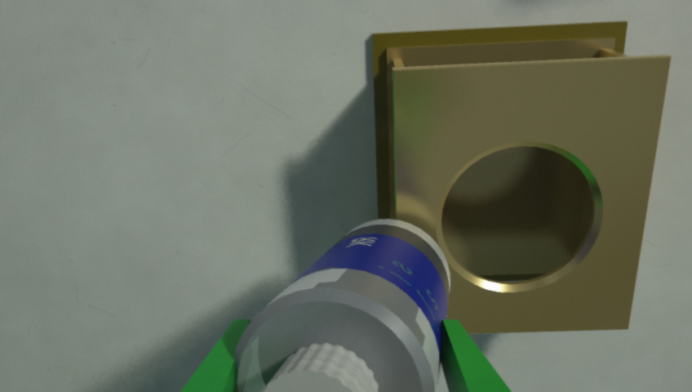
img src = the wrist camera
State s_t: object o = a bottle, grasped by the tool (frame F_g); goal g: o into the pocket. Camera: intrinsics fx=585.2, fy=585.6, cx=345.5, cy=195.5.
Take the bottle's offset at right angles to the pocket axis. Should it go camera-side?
Yes.
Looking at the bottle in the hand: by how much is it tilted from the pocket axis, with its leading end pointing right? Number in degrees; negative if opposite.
5.2
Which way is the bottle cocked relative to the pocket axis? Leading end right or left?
Right
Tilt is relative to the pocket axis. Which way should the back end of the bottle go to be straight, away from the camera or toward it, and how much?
Away from the camera, 17.7 degrees.
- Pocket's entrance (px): [518, 220]
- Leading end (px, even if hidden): [388, 278]
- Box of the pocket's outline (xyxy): [442, 148, 596, 286]
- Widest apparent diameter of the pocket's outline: 157 px
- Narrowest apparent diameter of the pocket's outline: 135 px
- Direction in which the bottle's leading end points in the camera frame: [0.21, -0.12, 0.97]
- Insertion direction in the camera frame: [0.02, -0.38, 0.92]
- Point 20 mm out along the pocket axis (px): [535, 249]
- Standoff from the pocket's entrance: 6 mm
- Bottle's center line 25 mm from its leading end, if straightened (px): [392, 322]
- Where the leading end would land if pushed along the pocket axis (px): [388, 269]
